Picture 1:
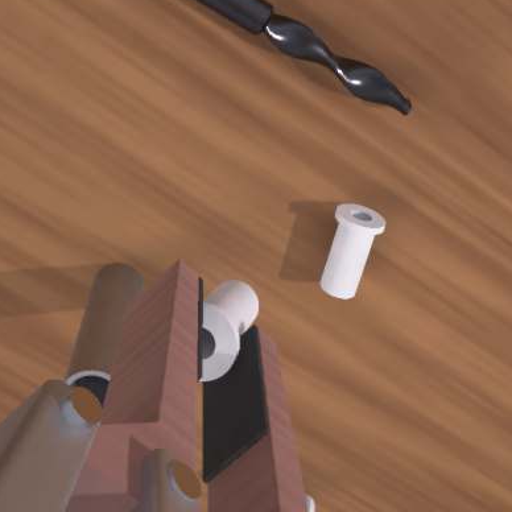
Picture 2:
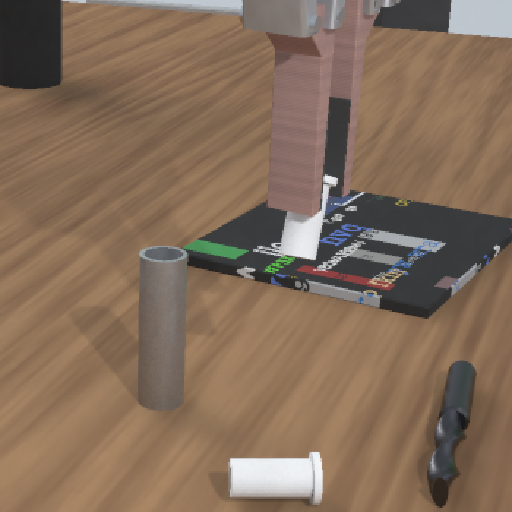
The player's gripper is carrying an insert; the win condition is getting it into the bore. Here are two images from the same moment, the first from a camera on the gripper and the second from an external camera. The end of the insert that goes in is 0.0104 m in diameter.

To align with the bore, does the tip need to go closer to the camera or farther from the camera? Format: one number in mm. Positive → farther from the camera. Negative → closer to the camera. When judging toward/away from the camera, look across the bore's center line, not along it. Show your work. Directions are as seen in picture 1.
Picture 1: tip at [234, 304], bore at [92, 396]
Picture 2: tip at [297, 257], bore at [163, 253]
Let g be the gap along the axis, d the offset away from picture 1's camera, and s the offset to the right in picture 1
s ≈ 28.8 mm
In picture 1 it looks -23.0 mm out along the axis: 0.65 g + 0.76 d - 0.09 s = -23.0
In picture 2 it looks -0.2 mm out along the axis: 0.94 g - 0.05 d - 0.34 s = -0.2
Solving: g = 8.4 mm, d = -34.0 mm
So: +34.0
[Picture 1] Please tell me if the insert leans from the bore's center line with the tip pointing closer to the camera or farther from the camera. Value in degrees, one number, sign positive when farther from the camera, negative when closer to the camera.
+14
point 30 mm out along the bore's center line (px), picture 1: [68, 499]
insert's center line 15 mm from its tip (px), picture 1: [213, 327]
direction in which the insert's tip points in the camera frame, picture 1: [0.25, -0.07, 0.97]
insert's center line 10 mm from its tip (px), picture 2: [303, 222]
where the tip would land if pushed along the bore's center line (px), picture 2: [295, 284]
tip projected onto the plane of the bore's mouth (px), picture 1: [234, 282]
